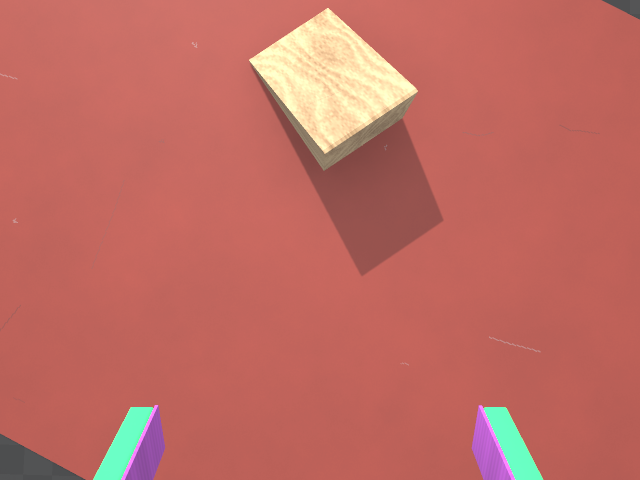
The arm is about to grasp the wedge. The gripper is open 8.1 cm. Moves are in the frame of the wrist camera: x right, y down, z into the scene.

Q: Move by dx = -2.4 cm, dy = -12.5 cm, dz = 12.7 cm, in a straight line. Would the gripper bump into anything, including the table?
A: Yes

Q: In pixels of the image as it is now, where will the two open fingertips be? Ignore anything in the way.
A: (196, 94) and (350, 94)

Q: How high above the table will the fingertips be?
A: 3.1 cm

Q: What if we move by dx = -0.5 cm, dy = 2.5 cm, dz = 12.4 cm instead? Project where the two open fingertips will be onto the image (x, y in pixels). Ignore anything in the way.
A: (232, 380) and (387, 380)

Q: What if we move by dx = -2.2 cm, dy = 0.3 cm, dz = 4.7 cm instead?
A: (144, 381) and (370, 382)

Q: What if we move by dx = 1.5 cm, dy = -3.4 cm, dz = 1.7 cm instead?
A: (230, 287) and (505, 287)

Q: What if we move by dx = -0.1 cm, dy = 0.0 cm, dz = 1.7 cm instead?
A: (179, 403) and (453, 403)

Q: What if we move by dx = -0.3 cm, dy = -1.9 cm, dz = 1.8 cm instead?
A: (172, 339) and (444, 339)

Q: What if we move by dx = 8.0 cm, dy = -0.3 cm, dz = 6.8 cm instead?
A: (416, 352) and (617, 352)

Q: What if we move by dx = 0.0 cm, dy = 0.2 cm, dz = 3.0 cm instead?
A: (192, 397) and (444, 398)

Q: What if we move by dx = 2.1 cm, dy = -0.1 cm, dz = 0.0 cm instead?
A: (244, 420) and (557, 421)
